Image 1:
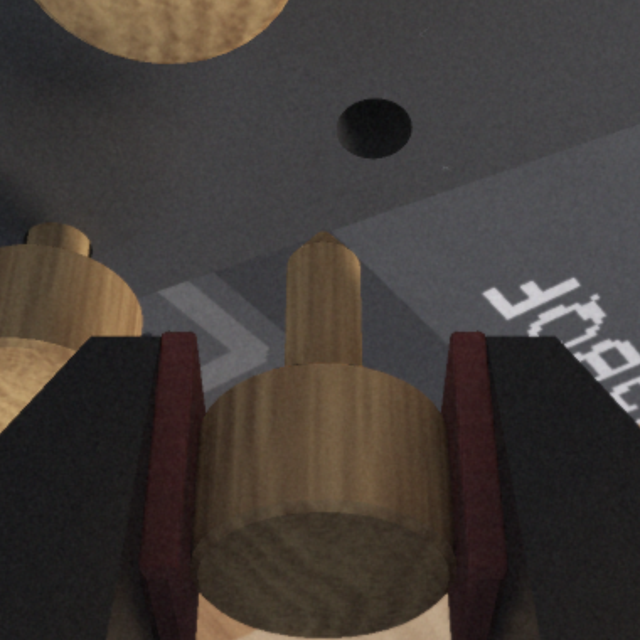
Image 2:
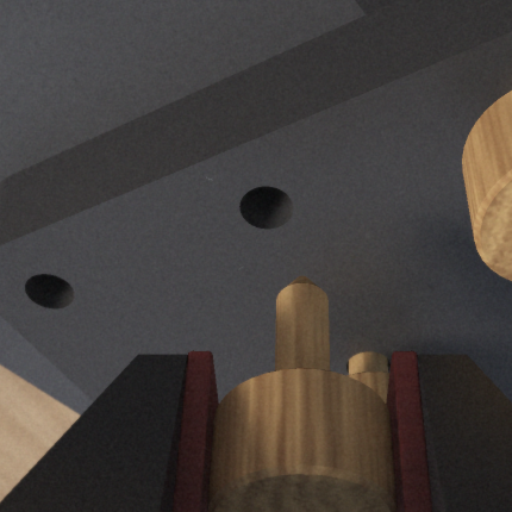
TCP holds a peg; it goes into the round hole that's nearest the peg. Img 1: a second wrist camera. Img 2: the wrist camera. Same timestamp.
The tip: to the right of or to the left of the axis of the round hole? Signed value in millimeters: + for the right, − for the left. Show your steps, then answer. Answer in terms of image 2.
Tip at (302, 279), round hole at (266, 208)
Gap along the axis ≈ 11.6 mm
Pushed straight in, it lands at (302, 205)
Its miss has a component of 35.8 px to the right
Scale that way ≈ 9.02 px/mm
Offset = 35.8 / 9.02 = 4.0 mm
Final answer: 4.0

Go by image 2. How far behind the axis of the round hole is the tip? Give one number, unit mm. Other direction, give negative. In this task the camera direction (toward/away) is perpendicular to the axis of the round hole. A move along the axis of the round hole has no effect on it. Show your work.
Image 2: tip at (302, 279), round hole at (266, 208)
Image 1: tip at (323, 237), round hole at (374, 129)
Let g be the gap along the axis, d the offset away from image 2's camera, and s the offset to the right in image 2
s ≈ 4.0 mm
In image 2 it looks 7.0 mm out along the axis: 0.64 g + 0.77 d - 0.02 s = 7.0
In image 1 it looks 7.5 mm out along the axis: 0.64 g - 0.77 d - 0.07 s = 7.5
Solving: g = 11.6 mm, d = -0.5 mm
Final answer: -0.5

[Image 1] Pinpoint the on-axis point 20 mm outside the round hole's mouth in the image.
(381, 319)

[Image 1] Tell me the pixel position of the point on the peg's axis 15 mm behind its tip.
(323, 397)

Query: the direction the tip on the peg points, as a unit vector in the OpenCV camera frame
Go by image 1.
[0.00, -0.81, 0.59]

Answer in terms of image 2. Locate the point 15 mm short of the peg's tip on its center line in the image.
(302, 393)

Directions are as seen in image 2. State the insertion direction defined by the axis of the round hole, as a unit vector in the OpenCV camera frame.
[0.00, -0.81, 0.59]

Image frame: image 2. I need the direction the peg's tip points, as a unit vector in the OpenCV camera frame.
[0.00, -0.81, 0.59]

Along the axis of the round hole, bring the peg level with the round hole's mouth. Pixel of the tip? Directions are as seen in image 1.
(323, 132)
